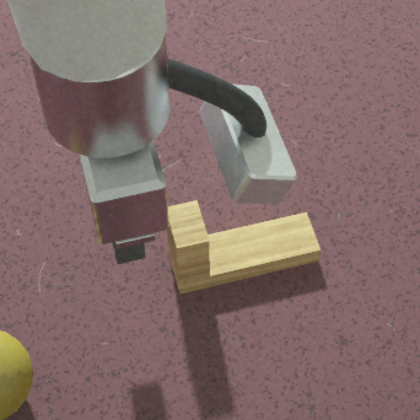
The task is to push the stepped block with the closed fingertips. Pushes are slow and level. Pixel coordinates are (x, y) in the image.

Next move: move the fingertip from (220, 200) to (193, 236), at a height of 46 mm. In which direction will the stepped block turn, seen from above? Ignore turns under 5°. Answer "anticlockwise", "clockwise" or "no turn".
anticlockwise
